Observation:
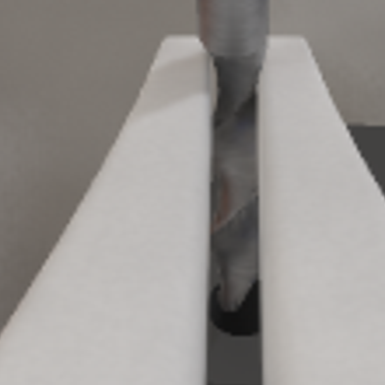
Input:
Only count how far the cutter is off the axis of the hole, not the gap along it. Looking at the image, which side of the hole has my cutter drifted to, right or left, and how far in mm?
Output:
Left, 1.0 mm
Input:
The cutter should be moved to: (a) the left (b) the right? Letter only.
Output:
b
